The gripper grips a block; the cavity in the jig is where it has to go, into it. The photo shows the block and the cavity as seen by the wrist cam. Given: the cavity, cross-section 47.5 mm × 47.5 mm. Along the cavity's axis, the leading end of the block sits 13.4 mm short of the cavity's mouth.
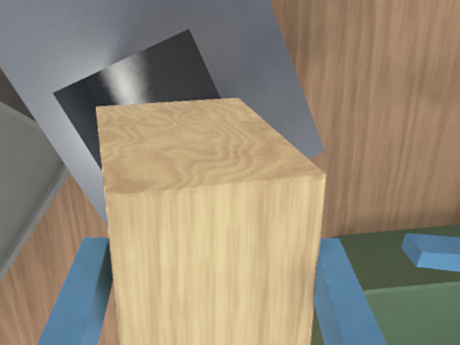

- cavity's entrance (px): (154,126)
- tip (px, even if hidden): (171,167)
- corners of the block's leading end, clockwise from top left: (98,108), (234,100), (233,218), (110,232)
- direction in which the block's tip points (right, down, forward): [-0.23, -0.40, 0.89]
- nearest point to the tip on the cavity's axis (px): (152,143)
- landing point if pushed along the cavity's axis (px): (171,149)
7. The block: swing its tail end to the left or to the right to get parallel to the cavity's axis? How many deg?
left, 9 deg
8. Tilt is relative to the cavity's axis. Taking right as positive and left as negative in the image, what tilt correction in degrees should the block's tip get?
9°
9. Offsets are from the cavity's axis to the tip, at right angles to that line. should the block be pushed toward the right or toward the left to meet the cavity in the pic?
toward the left
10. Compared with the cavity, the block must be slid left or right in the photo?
Left
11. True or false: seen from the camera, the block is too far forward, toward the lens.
False
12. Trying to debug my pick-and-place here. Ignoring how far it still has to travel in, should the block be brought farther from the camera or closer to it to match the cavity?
Closer
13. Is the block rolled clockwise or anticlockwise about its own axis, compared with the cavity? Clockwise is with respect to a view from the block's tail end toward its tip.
clockwise
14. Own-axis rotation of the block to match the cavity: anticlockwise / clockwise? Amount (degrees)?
anticlockwise, 24 deg
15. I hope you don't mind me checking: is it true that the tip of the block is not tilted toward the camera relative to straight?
Yes
